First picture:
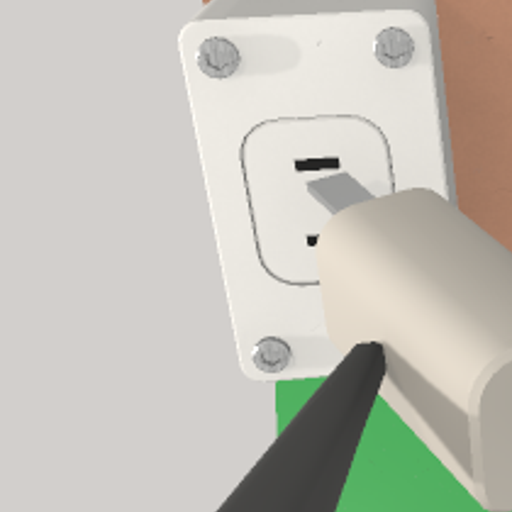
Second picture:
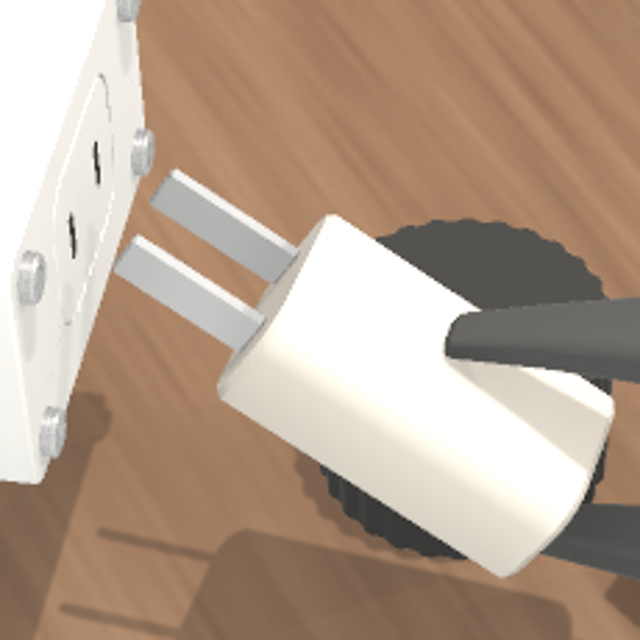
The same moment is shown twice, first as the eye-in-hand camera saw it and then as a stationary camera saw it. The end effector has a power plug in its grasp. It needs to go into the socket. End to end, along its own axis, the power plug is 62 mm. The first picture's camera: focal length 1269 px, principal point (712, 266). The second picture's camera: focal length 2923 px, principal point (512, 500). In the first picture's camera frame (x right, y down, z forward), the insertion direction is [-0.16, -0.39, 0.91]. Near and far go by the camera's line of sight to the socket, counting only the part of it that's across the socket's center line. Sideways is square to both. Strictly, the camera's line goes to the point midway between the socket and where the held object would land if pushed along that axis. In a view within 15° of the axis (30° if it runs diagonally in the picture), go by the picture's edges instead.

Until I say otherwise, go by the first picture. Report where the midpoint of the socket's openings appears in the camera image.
(323, 202)
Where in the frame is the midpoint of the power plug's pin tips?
(330, 217)
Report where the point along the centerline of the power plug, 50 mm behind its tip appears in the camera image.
(497, 374)
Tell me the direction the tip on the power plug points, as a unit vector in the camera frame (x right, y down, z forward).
[-0.62, -0.43, 0.66]
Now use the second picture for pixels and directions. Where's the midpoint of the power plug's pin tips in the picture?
(142, 217)
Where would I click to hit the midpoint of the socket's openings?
(85, 199)
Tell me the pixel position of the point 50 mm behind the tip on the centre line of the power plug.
(481, 438)
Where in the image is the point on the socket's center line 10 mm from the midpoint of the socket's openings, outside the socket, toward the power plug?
(166, 208)
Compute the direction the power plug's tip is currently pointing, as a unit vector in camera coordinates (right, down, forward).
[-0.82, -0.53, -0.22]
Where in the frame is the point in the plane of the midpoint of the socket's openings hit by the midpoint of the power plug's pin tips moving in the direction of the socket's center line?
(86, 211)
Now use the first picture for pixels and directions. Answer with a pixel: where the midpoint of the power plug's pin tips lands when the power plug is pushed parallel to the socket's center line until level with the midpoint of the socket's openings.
(335, 201)
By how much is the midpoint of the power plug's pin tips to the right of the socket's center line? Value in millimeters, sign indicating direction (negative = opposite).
1.8
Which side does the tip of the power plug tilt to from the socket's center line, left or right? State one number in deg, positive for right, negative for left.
-30
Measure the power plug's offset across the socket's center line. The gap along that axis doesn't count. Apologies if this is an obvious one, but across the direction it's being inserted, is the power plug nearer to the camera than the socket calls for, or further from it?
nearer
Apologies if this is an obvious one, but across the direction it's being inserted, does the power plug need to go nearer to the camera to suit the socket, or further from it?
further
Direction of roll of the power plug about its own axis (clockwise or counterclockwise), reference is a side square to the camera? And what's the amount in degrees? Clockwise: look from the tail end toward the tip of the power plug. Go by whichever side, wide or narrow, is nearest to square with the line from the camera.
clockwise, 33 degrees
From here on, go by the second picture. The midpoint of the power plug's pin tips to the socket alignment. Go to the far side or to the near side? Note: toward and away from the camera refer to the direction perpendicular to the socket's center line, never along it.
near side
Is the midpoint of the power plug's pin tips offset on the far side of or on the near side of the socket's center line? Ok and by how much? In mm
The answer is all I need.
far side, 1.3 mm
